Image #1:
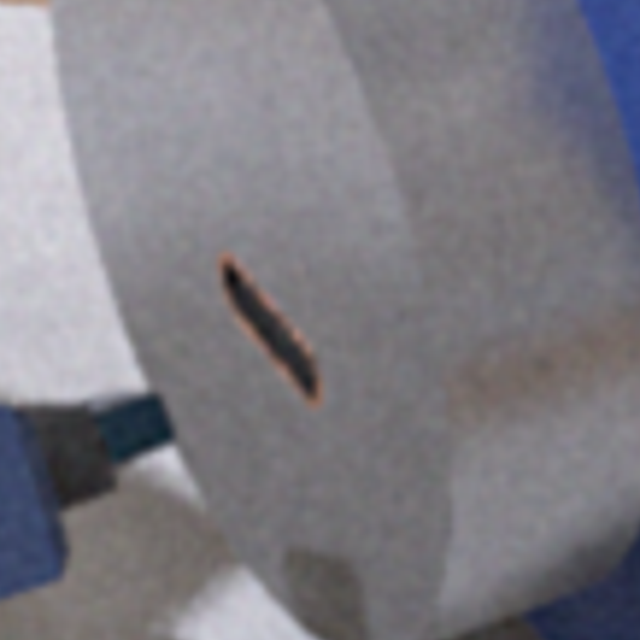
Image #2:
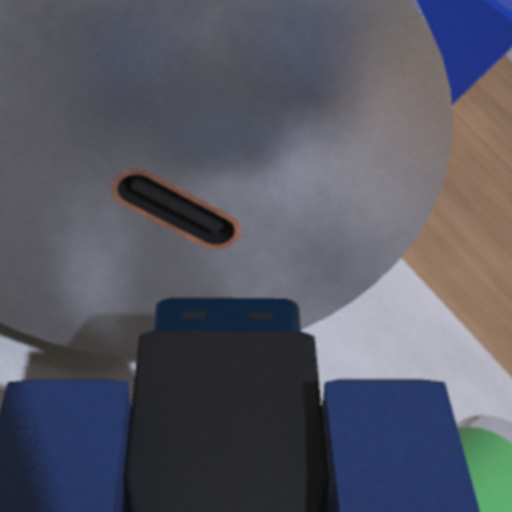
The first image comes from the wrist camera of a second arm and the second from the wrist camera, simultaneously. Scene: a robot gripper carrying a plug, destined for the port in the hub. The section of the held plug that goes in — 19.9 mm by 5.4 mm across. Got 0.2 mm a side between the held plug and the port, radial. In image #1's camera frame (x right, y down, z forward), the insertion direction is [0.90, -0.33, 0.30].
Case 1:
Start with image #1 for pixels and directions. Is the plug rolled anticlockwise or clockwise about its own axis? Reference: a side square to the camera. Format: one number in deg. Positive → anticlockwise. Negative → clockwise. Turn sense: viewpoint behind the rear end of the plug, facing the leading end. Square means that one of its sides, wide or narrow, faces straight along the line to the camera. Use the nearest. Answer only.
-6
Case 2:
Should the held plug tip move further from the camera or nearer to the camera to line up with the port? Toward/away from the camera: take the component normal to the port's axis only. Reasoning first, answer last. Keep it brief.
Image #1: leading end at [141, 416], port at [269, 329]
Image #2: leading end at [227, 309], port at [177, 210]
Let g be the gap along the axis, d the offset away from image #1's camera, and s the offset downward in image #1
s ≈ 3.9 mm
In image #1 it looks 13.7 mm out along the axis: 0.94 g + 0.34 d = 13.7
In image #2 it looks 7.3 mm across the axis (right is positive): -0.99 d + 0.15 s = 7.3
Solving: g = 17.0 mm, d = -6.8 mm
Answer: Further
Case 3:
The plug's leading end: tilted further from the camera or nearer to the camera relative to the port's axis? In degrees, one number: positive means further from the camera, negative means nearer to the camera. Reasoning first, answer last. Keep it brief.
If it were straight, the plug would be seen about 73° from end-on
It's seen about 75° from end-on
Its rear end leans 75 - 73 = 2° further from the camera, so its leading end points nearer to the camera
Answer: -2
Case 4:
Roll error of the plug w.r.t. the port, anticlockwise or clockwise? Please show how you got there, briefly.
Across its leading end, its midline runs from [131, 389] to [151, 444]
Matched to the port, that would run from [138, 394] to [144, 438]
So it's rolled about 36° anticlockwise
Answer: Anticlockwise
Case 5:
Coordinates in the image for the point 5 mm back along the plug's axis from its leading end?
[92, 435]
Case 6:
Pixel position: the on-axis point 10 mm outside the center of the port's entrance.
[175, 361]
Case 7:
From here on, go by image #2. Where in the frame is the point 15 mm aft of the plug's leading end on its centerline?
[226, 405]
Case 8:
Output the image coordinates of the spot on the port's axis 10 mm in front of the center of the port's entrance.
[175, 257]
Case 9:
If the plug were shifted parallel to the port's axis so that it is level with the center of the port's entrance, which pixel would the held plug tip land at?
[224, 225]
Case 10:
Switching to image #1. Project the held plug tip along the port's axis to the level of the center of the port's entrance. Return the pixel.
[306, 359]
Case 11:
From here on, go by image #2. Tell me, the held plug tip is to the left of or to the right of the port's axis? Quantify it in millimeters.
7.2 mm right
